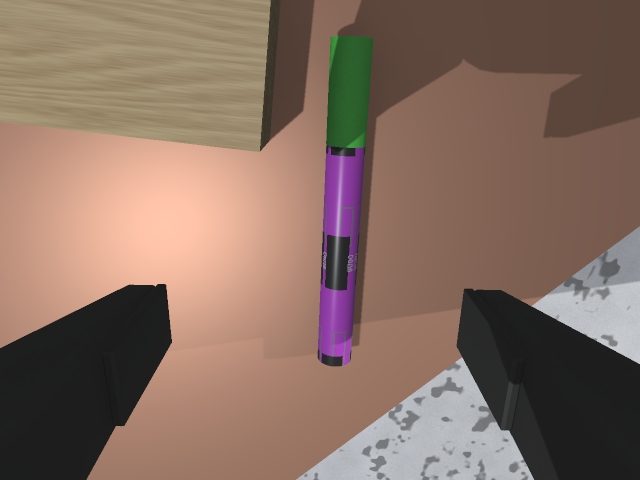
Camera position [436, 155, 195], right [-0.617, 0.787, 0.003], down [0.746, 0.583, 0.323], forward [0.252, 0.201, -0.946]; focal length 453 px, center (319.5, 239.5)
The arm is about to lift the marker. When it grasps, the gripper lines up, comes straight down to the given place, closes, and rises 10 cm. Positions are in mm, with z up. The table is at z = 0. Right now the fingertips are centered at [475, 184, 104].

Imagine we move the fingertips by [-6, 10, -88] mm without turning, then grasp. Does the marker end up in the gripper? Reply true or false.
false
